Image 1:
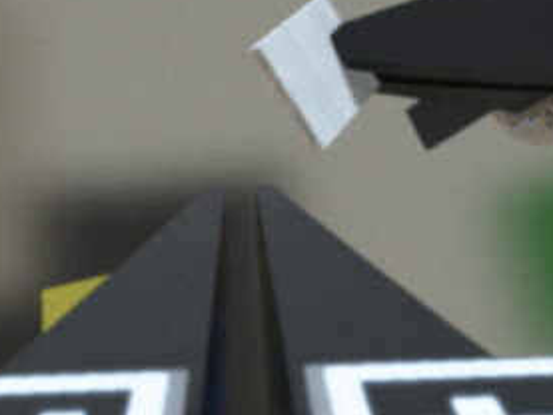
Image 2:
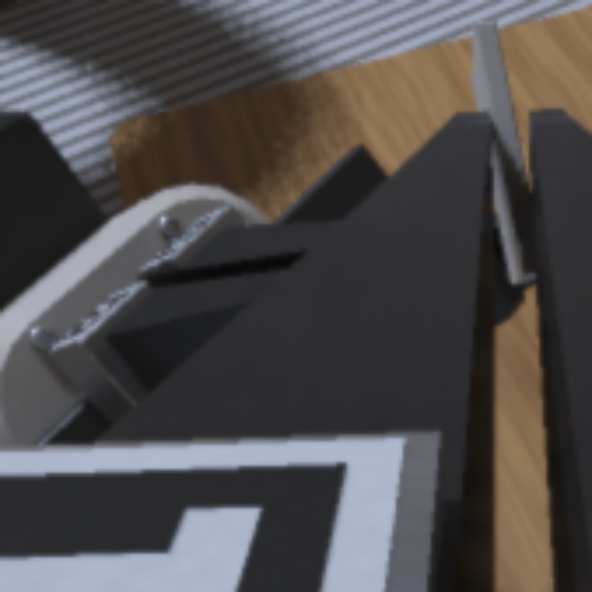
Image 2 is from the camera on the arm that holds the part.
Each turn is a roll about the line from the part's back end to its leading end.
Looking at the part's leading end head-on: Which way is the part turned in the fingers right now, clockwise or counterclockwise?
Clockwise
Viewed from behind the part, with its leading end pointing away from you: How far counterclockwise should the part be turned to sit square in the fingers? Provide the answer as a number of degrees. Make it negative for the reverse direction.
-9.3
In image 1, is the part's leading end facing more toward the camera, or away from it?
Toward
